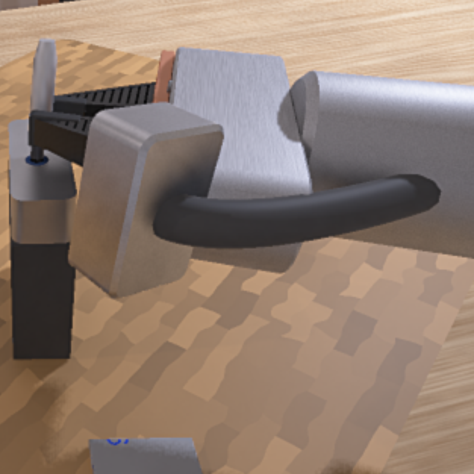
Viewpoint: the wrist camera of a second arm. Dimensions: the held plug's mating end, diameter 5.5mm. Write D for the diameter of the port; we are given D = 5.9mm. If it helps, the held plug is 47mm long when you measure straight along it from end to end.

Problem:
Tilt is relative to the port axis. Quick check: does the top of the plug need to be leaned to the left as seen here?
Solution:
Yes.
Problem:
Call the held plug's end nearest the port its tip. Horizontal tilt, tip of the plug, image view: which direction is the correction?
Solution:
Right
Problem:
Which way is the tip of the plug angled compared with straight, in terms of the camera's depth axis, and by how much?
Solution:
Toward the camera, 7.7°
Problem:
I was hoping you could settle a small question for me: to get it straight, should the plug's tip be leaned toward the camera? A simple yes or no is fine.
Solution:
No
